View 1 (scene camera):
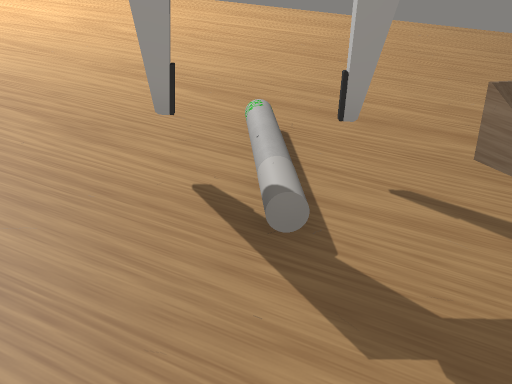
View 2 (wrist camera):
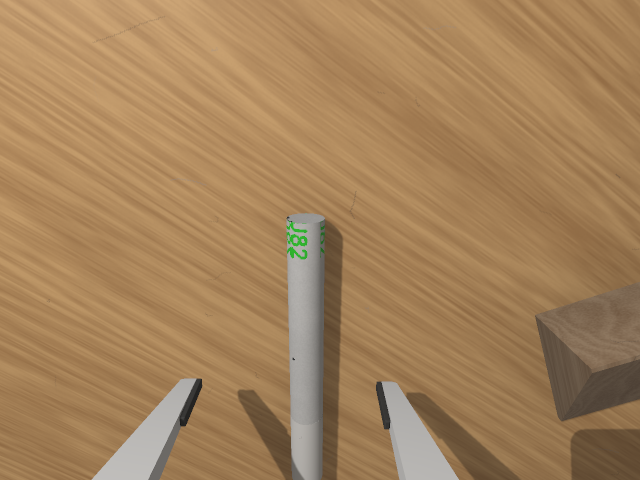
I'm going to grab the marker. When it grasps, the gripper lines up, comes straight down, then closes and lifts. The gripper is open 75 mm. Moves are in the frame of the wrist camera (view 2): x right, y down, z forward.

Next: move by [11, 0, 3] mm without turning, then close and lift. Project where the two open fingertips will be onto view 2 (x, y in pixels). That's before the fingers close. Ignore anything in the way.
[229, 379] and [400, 382]

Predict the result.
The fingers miss it, and close on air.
